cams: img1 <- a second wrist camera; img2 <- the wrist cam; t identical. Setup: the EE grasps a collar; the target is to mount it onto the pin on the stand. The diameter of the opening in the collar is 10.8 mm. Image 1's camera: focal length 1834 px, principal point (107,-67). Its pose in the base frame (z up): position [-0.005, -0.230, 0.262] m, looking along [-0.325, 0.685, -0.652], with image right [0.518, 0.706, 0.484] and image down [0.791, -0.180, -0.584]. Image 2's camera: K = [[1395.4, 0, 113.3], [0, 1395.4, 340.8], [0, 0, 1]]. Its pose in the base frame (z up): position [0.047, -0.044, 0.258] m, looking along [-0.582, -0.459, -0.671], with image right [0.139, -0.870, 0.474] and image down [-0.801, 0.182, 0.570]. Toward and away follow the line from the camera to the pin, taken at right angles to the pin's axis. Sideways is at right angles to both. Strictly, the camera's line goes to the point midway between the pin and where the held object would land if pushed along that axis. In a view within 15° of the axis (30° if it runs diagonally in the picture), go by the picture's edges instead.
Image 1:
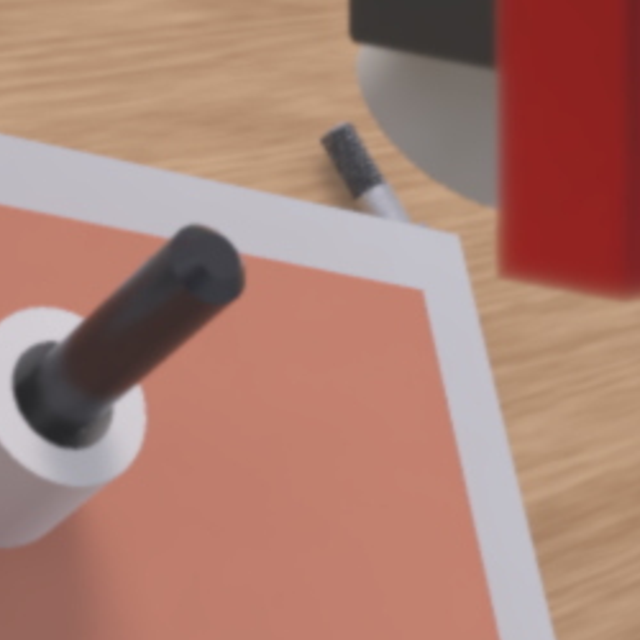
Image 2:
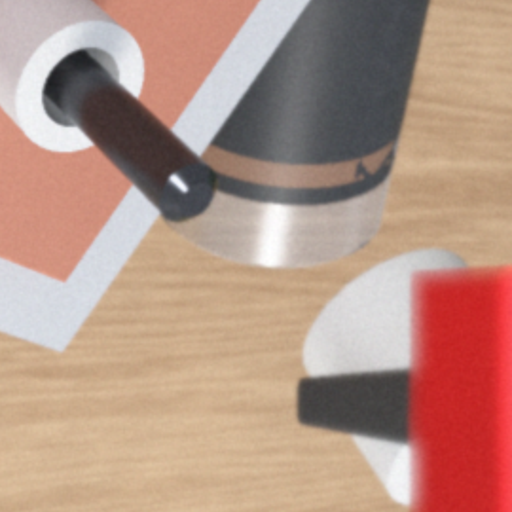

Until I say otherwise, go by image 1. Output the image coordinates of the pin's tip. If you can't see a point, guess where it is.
(218,255)
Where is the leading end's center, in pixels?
(463,118)
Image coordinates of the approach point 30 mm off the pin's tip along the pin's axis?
(435,59)
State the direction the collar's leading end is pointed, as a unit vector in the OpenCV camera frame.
[-0.41, 0.72, 0.56]
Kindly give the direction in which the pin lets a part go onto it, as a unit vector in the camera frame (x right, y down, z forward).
[-0.48, 0.58, 0.65]
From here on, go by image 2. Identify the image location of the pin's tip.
(196,200)
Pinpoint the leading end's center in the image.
(384,316)
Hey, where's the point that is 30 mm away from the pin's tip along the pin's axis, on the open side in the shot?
(358,359)
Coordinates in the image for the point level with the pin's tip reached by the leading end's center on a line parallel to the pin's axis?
(215,160)
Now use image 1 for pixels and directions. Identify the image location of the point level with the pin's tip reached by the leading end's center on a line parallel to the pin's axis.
(237,310)
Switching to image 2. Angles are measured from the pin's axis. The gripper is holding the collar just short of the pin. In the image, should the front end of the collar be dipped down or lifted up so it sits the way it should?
down
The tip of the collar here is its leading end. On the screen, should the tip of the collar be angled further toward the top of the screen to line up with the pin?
No
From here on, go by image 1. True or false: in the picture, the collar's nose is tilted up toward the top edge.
False
